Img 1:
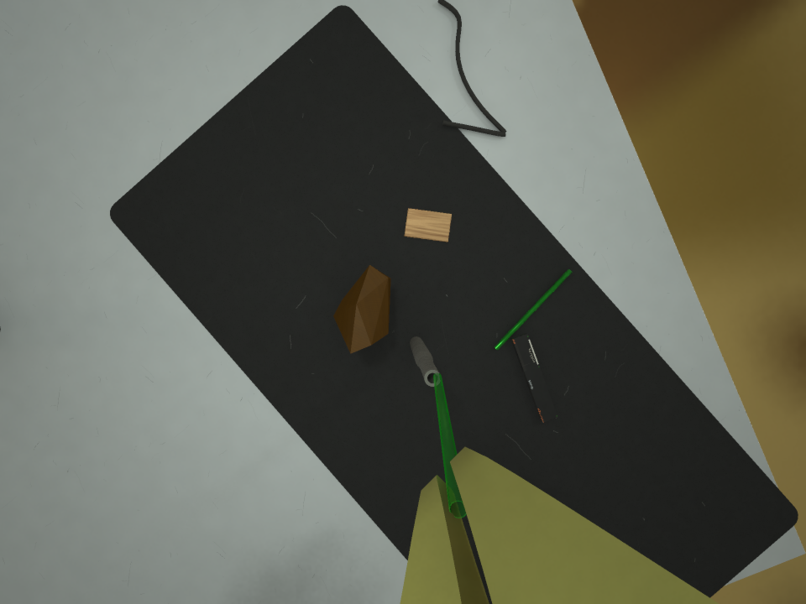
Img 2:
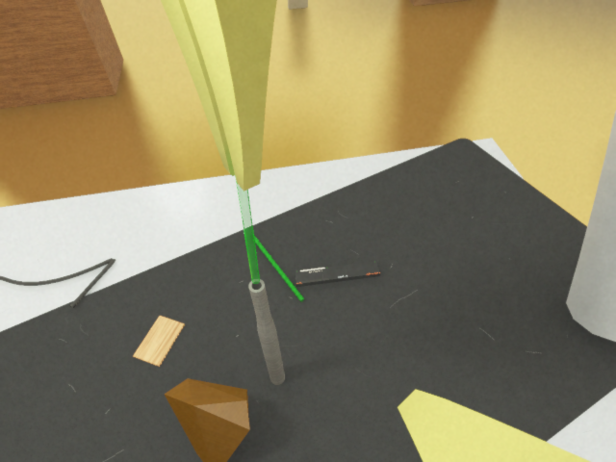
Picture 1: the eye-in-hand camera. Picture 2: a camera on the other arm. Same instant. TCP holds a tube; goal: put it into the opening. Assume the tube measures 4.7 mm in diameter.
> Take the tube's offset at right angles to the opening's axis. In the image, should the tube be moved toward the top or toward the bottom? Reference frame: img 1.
Bottom
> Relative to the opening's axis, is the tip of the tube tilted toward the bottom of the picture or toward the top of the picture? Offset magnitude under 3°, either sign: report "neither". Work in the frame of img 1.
up
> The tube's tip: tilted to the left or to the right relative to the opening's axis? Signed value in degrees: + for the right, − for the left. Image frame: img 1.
4
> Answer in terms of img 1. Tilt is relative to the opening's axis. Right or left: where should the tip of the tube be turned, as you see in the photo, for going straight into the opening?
left
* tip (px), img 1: (437, 376)
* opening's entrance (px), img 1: (432, 378)
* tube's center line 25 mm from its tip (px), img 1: (439, 392)
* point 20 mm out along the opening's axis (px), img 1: (437, 387)
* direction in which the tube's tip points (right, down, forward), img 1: [0.09, -0.08, 0.99]
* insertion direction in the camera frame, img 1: [0.01, 0.00, 1.00]
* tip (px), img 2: (255, 280)
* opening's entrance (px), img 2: (256, 285)
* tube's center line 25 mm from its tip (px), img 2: (252, 259)
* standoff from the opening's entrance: 1.3 mm
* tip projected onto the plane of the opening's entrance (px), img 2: (256, 281)
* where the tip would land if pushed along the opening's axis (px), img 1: (437, 376)
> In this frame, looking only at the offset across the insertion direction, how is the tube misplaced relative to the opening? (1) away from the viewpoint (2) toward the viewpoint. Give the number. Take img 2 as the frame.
1
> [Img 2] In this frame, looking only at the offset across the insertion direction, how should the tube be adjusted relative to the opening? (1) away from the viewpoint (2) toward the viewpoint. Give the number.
2
